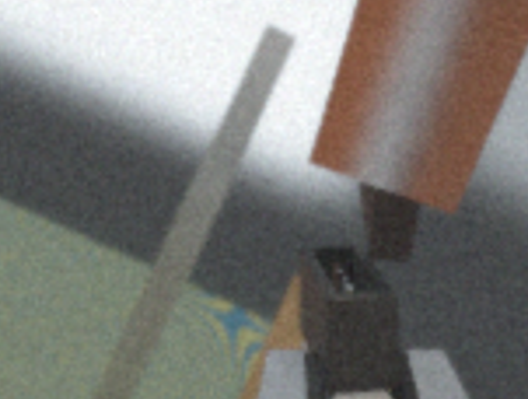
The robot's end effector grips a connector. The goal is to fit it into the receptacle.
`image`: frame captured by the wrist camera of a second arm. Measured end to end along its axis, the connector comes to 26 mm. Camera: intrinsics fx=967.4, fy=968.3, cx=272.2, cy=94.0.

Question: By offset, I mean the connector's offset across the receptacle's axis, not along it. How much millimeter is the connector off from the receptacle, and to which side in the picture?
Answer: 4.6 mm to the right

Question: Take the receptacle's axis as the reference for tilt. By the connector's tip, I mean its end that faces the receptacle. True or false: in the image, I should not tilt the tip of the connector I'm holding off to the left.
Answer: True

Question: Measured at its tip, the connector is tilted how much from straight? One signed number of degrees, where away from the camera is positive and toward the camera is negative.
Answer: +19°

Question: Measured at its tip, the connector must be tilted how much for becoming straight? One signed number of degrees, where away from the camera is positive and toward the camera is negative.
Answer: -19°

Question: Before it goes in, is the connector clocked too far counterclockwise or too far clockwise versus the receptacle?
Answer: clockwise

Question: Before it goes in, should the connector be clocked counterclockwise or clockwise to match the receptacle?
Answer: counterclockwise

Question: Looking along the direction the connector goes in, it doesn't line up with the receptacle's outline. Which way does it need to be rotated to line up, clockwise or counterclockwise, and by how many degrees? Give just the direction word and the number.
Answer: counterclockwise 8

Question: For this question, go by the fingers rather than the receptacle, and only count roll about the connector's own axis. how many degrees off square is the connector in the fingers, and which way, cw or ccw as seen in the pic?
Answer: 14° ccw

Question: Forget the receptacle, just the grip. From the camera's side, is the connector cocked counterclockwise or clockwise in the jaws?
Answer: counterclockwise

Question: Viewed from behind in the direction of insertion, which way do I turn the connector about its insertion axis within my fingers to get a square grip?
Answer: Clockwise
